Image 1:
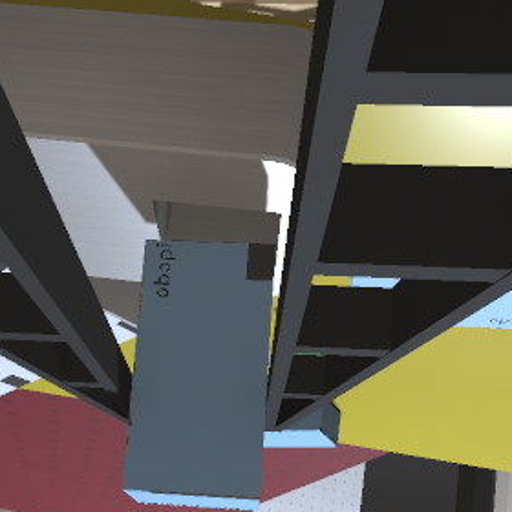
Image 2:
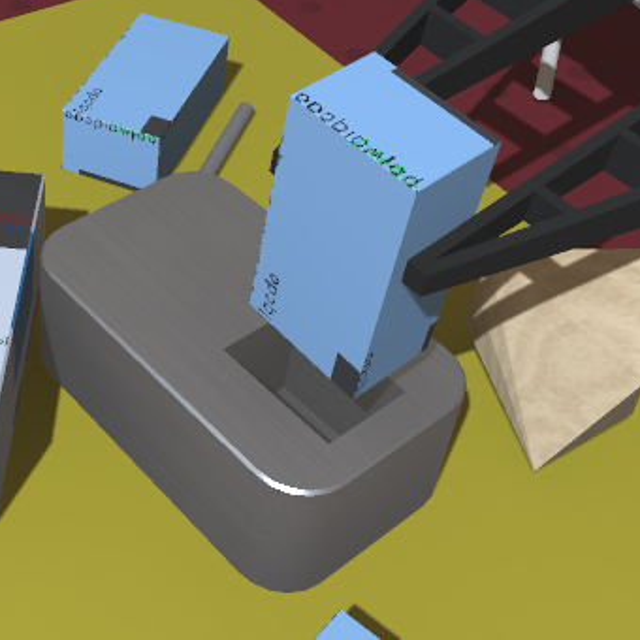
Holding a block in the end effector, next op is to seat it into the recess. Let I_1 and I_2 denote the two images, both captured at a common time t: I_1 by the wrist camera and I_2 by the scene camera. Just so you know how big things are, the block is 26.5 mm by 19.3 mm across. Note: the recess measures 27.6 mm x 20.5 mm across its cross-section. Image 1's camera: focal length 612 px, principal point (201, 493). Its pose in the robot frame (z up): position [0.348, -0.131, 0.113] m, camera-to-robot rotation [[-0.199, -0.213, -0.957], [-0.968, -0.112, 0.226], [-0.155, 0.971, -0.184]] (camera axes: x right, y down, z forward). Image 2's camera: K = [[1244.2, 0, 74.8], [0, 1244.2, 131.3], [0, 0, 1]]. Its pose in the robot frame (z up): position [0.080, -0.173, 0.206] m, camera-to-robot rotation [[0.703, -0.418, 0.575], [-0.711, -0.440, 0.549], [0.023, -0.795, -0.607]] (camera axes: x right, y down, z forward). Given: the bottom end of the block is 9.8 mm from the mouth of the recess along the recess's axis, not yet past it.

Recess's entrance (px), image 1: (217, 235)
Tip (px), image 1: (212, 265)
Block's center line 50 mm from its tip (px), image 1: (194, 492)
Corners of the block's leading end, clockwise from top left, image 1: (145, 238), (275, 243), (270, 289), (157, 284)
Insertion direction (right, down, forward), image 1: [0.16, -0.97, 0.18]
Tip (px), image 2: (336, 326)
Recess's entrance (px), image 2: (313, 370)
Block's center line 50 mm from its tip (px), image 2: (392, 125)
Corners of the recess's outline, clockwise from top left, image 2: (223, 349), (299, 304), (406, 391), (328, 444)
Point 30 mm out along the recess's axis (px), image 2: (337, 252)
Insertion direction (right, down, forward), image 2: [-0.02, 0.79, 0.61]
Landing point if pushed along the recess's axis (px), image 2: (328, 362)
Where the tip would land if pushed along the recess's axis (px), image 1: (219, 225)

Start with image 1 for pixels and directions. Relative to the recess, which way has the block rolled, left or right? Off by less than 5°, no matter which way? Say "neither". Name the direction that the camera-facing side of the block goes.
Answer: neither

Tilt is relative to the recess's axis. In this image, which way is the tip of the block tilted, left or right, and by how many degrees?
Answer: Left, 5 degrees

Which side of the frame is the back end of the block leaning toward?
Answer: Right

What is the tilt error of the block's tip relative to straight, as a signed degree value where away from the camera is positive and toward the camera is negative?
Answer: -2°

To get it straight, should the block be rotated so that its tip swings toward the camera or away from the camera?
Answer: Away from the camera

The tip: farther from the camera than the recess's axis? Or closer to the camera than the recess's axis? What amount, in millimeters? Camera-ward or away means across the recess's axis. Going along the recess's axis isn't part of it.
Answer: Closer, 3.8 mm

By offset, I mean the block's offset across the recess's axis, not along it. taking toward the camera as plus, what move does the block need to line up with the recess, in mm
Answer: -3.8 mm
